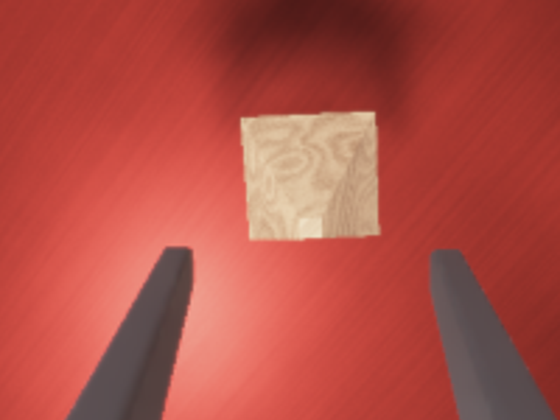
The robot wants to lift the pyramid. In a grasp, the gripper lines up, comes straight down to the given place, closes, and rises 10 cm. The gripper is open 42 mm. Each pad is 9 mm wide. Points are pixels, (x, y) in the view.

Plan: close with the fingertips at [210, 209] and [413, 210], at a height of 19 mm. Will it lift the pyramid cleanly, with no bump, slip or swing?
Yes.
